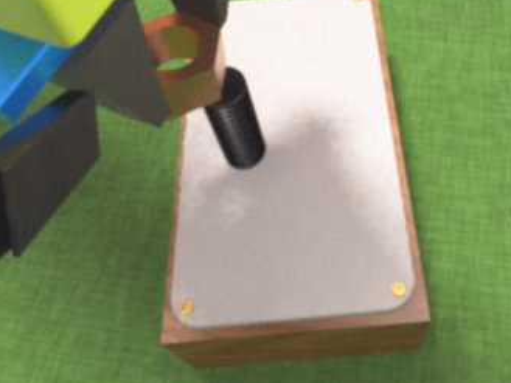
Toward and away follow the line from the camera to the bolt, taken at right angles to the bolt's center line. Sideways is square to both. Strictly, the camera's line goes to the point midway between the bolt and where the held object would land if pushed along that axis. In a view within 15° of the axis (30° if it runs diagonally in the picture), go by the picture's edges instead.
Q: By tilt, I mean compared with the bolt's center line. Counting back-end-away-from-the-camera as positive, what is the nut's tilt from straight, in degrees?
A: 5 degrees
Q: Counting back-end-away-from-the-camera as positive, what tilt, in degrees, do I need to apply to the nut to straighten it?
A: -5 degrees
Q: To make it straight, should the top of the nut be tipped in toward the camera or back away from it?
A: It should be tipped 5 degrees in toward the camera.
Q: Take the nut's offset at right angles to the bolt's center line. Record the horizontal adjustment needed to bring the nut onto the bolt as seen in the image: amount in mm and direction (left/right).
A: 10.8 mm right
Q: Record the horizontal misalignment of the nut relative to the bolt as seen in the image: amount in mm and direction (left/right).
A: 10.8 mm left
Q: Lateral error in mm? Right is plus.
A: -10.8 mm
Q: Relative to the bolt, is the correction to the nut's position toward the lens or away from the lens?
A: Away from the lens
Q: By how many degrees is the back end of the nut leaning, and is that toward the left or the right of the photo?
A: 7°, toward the right.
